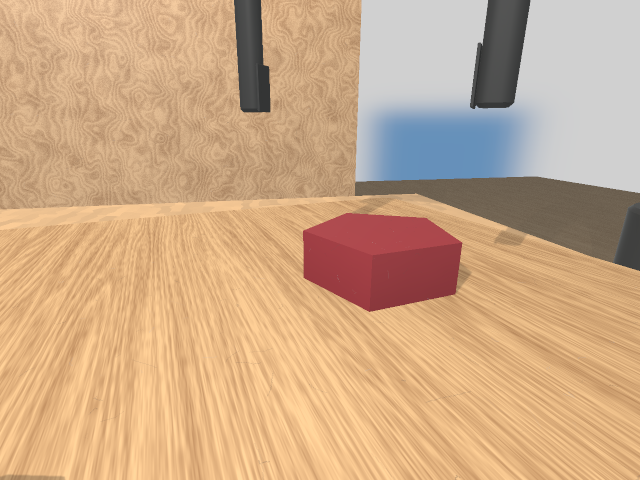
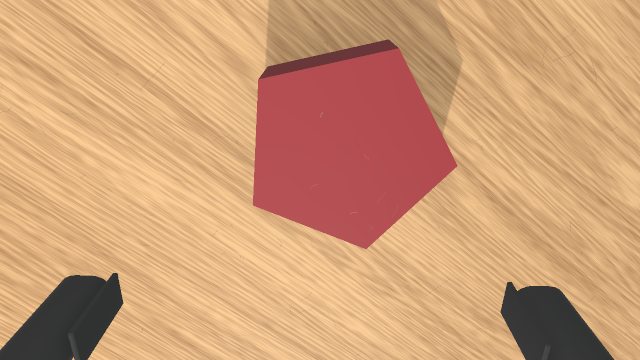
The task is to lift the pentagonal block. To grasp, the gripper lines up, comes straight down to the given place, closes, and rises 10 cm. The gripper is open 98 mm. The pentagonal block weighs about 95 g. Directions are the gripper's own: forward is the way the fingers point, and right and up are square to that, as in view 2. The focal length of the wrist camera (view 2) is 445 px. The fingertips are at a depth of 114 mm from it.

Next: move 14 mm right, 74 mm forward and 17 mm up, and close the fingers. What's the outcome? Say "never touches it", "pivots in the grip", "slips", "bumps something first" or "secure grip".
secure grip

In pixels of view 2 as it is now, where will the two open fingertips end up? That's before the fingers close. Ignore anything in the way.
(229, 136) and (478, 141)

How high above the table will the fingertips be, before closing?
11 mm
